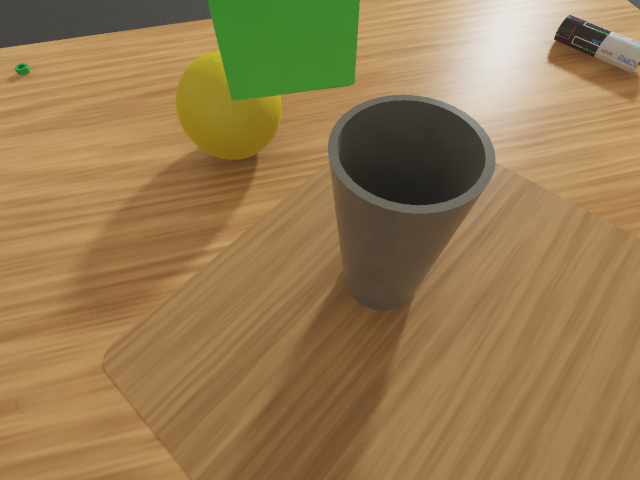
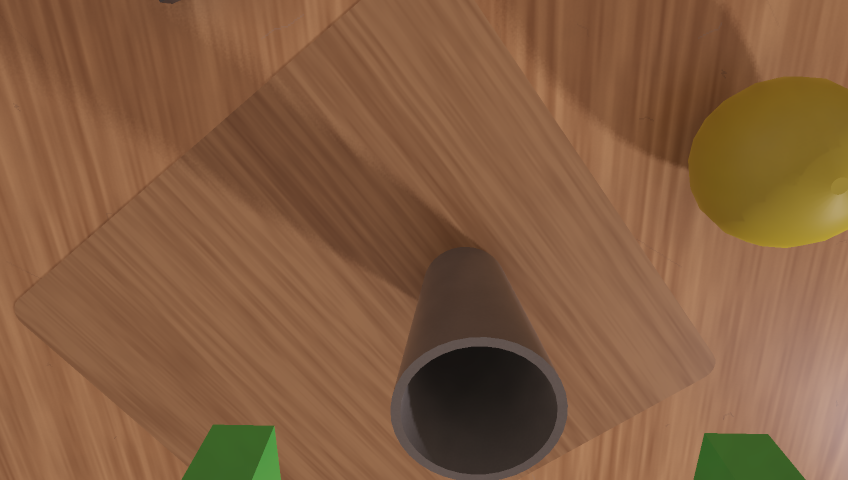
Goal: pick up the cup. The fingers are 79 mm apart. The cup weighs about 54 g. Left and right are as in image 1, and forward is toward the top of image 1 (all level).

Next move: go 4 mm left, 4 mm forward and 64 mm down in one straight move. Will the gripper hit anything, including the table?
No
